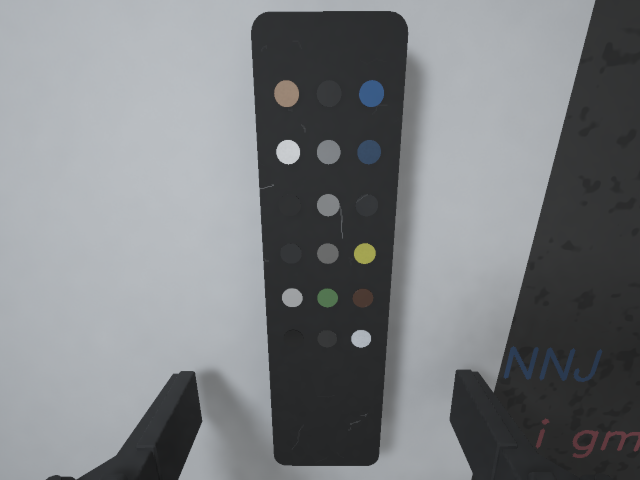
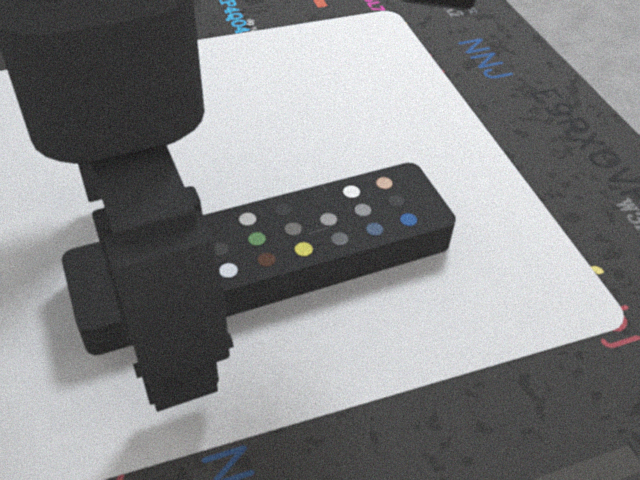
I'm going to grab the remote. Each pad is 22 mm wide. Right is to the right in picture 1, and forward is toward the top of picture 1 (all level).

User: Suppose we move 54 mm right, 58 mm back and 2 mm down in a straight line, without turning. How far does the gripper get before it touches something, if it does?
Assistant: About 45 mm
